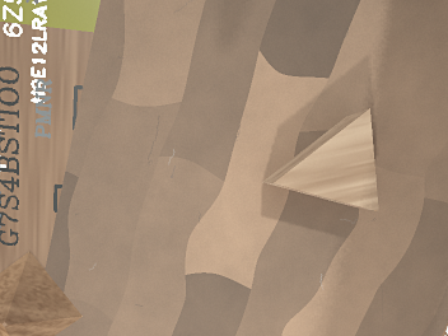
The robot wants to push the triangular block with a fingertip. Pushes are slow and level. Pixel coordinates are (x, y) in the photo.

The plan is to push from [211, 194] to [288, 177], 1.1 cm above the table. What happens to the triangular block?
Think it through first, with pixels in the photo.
In the photo, it goes mostly right.
The center of mass is at [330, 169].
The push's line passes through the center of mass.
Pushing right, through the center of mass, slides it with almost no turn.
Answer: It slides along with almost no turn.
